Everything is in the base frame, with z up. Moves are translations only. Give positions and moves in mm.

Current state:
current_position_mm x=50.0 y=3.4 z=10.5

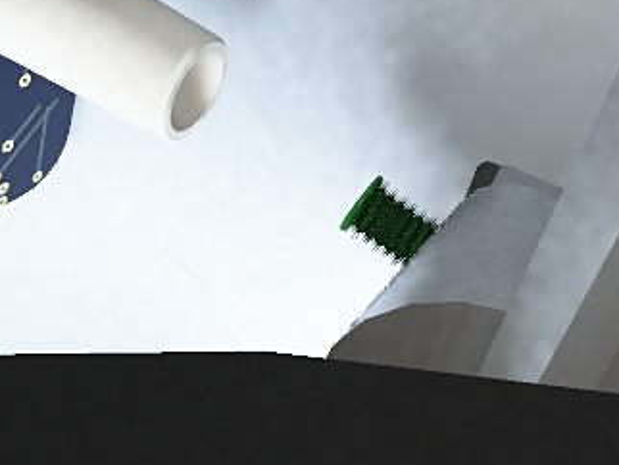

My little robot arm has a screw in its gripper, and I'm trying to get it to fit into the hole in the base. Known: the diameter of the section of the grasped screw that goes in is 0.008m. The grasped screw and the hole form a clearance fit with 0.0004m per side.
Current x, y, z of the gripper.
x=50.0 y=3.4 z=10.5
